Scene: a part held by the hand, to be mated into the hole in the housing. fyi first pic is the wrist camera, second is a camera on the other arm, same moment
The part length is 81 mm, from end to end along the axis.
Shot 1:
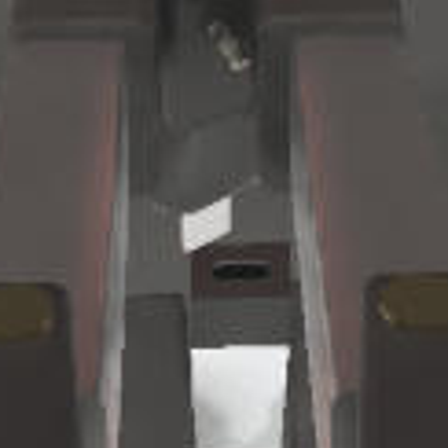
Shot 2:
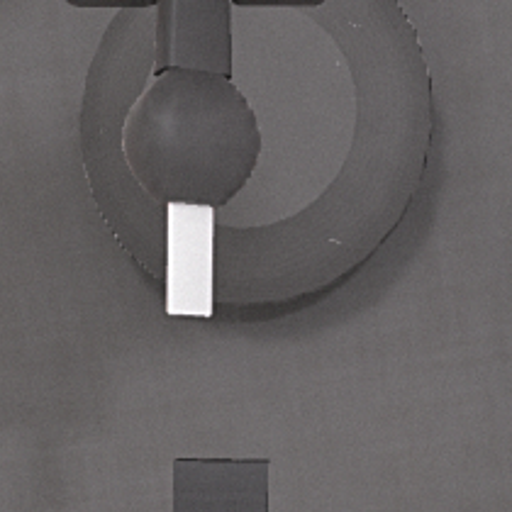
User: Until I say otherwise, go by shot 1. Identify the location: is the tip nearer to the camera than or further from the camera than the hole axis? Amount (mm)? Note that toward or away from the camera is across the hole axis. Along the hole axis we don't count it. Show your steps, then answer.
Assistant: Shot 1: tip at (206, 238), hole at (240, 270)
Shot 2: tip at (189, 314), hole at (221, 460)
Let g be the gap along the axis, d the offset away from shot 1's camera, and s the offset to the right in shot 1
s ≈ -3.5 mm
In shot 1 it looks 3.0 mm out along the axis: 0.43 g + 0.9 d + 0.02 s = 3.0
In shot 2 it looks 15.9 mm out along the axis: 1.0 g + 0.05 d = 15.9
Solving: g = 16.1 mm, d = -4.3 mm
Answer: 4.3 mm nearer

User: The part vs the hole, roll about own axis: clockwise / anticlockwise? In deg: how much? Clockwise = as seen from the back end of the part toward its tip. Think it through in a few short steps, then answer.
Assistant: Across its tip, its midline runs from (183, 250) to (229, 226)
Matched to the hole, that would run from (180, 239) to (232, 237)
So it's rolled about 28° anticlockwise
Answer: 28° anticlockwise

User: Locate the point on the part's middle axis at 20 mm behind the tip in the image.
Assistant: (206, 132)

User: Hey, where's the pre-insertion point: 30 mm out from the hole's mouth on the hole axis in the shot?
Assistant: (244, 128)

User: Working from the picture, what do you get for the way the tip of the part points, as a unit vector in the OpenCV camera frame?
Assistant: [-0.02, 0.64, 0.77]

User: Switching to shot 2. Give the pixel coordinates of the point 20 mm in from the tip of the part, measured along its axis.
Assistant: (192, 126)

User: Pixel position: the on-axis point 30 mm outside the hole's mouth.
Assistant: (226, 191)

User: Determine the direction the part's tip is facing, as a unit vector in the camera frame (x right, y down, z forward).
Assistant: [-0.02, 0.99, 0.12]

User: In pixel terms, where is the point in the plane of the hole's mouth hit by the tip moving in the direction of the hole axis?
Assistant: (187, 461)

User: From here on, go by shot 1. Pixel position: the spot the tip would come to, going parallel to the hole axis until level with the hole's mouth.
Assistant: (207, 308)

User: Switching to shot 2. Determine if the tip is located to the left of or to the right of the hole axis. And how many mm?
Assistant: 3.9 mm left

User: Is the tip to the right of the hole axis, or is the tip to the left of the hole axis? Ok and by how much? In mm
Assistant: 3.9 mm left
